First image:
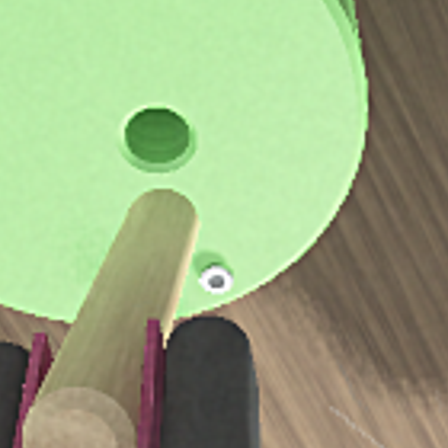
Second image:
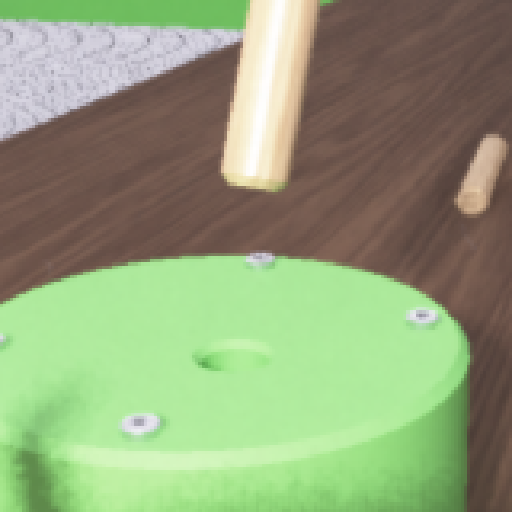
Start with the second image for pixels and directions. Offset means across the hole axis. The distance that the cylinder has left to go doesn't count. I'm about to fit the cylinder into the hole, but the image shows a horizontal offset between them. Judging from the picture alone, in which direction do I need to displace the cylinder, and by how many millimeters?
Left, 4 mm.
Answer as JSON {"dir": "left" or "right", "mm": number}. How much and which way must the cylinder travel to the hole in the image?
{"dir": "left", "mm": 4}
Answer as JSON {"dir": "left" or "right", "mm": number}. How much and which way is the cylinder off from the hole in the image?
{"dir": "right", "mm": 4}
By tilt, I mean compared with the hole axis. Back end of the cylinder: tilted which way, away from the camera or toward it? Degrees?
Away from the camera, 16°
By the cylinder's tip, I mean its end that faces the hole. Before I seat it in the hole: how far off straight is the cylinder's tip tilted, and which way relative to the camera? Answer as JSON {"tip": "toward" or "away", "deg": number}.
{"tip": "toward", "deg": 16}
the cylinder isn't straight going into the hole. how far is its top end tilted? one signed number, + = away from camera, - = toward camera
+16°
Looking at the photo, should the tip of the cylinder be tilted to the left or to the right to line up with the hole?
To the right.
